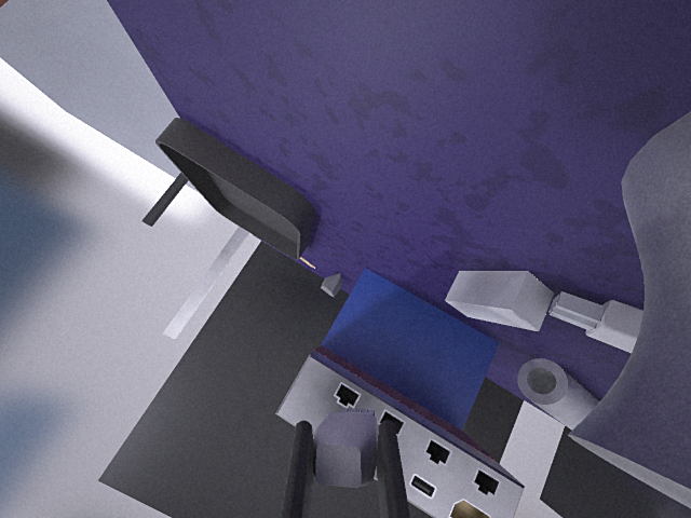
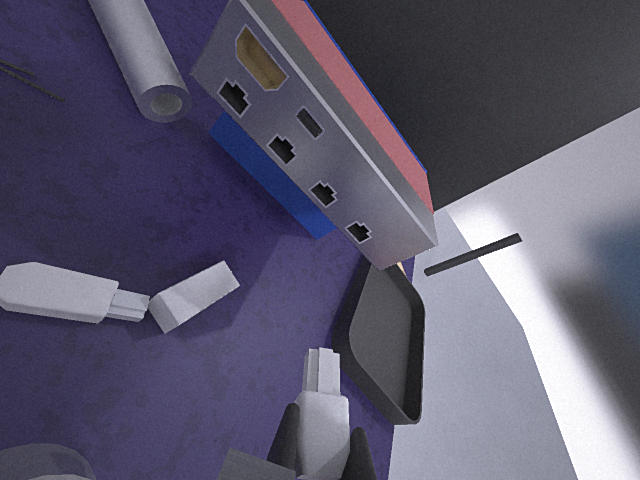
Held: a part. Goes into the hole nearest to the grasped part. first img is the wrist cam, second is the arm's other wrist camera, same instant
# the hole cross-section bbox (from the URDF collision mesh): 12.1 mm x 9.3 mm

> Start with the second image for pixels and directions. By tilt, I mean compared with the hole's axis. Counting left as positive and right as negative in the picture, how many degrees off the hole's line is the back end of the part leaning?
-11°

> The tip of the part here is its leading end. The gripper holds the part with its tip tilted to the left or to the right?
The tip is tilted to the left.

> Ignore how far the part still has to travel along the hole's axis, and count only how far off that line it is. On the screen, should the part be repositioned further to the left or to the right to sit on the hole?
It should be repositioned further to the right.

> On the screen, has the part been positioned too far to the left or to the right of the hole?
It has been positioned too far to the left.

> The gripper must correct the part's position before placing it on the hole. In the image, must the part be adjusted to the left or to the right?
To the right

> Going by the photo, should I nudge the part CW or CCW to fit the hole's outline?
Nudge it 30° CW.

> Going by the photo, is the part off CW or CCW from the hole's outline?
It's off 30° CCW.

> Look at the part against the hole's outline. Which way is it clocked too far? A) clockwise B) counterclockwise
B

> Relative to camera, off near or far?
Far

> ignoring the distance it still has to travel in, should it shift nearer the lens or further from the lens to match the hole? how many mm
nearer the lens, 5.5 mm
